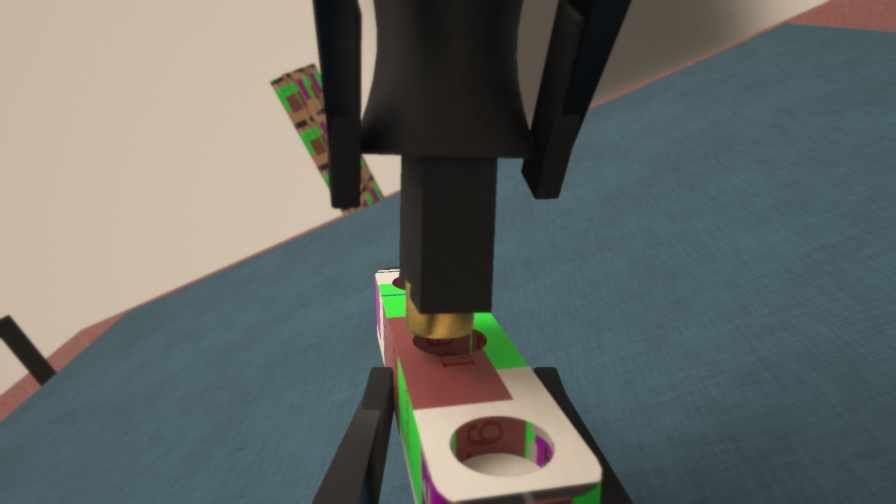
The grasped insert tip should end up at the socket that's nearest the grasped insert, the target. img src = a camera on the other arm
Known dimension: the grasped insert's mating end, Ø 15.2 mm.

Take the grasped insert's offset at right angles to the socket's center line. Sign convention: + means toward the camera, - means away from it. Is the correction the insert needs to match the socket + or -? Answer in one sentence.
The correction is -.
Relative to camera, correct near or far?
Far
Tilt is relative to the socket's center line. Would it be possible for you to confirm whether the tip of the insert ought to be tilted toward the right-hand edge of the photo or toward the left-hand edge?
It ought to be tilted toward the right-hand edge.
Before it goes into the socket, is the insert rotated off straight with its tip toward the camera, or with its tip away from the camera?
It's rotated with its tip toward the camera.
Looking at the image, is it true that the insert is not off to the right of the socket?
Yes
